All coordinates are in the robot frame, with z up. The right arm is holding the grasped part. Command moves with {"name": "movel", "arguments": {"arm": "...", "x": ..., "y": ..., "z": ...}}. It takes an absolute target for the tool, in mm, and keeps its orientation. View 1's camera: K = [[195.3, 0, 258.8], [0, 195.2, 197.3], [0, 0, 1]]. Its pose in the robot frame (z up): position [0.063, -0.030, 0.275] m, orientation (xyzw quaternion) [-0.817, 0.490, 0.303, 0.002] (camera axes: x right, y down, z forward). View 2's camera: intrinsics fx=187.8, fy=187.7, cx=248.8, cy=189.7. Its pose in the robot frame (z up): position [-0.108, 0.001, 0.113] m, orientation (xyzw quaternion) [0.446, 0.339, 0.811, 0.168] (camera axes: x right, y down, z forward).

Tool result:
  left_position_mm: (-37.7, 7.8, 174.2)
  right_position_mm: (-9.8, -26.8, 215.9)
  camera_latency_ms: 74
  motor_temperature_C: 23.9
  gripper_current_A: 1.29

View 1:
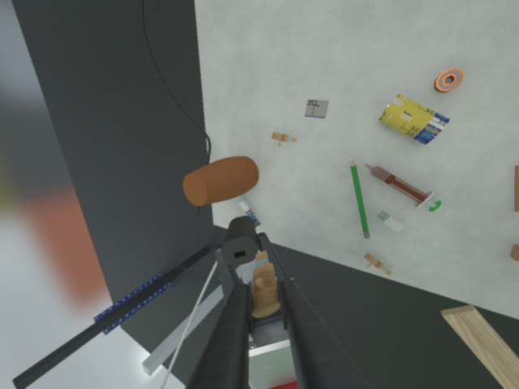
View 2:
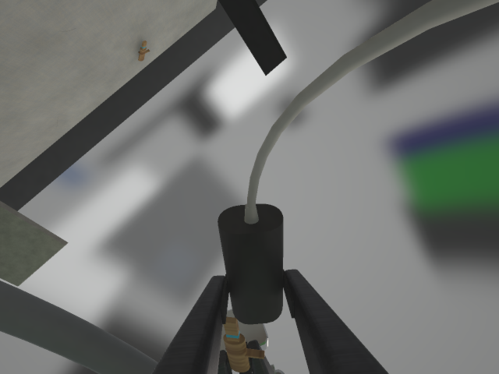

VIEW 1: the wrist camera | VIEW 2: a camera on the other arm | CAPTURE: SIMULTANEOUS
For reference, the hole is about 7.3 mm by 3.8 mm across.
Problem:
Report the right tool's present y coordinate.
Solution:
-26.8
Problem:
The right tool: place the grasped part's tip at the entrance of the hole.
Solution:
{"name": "movel", "arguments": {"arm": "right", "x": -22.0, "y": -14.1, "z": 215.6}}
